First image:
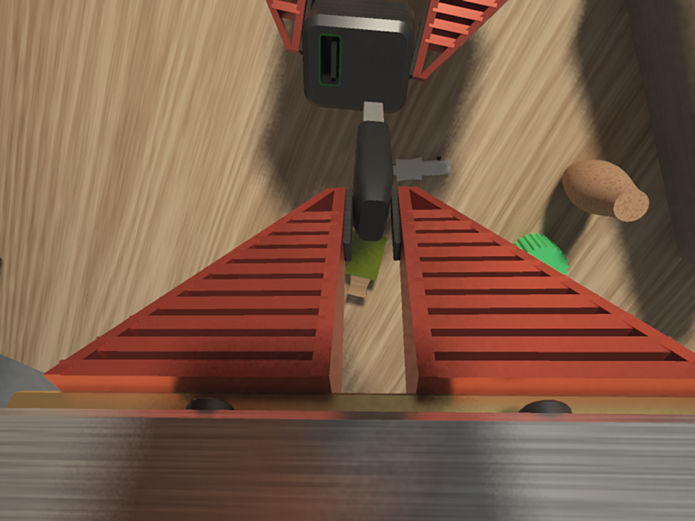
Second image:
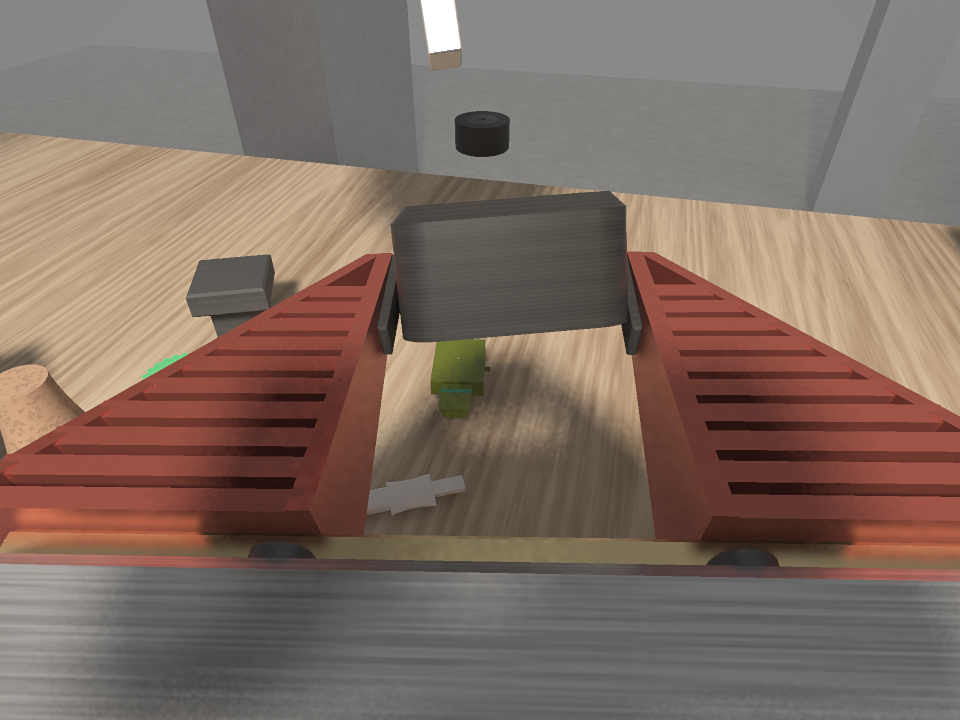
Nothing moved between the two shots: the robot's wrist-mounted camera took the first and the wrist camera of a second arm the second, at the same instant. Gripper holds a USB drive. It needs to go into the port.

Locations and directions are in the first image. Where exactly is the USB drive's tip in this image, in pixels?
[370, 125]
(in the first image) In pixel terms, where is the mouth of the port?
[329, 61]
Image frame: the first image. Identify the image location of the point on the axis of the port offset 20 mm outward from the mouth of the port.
[318, 96]
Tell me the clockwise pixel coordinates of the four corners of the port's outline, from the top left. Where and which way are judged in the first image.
[320, 35], [340, 36], [338, 85], [320, 83]
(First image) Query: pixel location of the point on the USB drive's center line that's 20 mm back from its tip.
[371, 170]
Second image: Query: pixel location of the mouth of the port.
[554, 195]
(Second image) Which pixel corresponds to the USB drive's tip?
[446, 61]
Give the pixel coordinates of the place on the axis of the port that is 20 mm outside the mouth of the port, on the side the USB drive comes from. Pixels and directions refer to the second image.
[547, 30]
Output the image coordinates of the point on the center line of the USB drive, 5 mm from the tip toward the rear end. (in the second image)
[439, 20]
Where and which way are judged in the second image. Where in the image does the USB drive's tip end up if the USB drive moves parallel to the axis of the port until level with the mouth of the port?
[457, 203]
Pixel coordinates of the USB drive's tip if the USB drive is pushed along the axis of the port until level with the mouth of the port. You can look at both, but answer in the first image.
[375, 90]
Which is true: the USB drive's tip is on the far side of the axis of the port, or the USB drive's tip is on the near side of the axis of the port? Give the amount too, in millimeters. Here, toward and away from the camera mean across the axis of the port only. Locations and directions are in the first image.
5 mm to the far side
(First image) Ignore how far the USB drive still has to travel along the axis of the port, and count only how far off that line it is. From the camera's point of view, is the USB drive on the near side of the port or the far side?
The far side.
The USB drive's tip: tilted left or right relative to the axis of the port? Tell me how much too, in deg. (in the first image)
4° left
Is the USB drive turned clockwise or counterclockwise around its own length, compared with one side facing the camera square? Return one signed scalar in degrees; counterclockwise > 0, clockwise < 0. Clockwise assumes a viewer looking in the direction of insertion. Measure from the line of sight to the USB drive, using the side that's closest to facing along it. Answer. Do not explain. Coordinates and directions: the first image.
-6
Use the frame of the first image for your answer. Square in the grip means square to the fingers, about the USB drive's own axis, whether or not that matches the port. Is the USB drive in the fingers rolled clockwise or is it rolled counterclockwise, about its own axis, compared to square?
Clockwise
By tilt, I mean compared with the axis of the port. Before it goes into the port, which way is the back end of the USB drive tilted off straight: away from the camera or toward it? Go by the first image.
The back end is tilted 3° toward the camera.
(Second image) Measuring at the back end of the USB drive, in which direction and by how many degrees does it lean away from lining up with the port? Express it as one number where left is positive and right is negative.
+4°
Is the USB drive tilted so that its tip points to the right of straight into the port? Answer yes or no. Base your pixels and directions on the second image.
yes
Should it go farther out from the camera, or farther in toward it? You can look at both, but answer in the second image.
Farther in toward the camera, 6 mm.
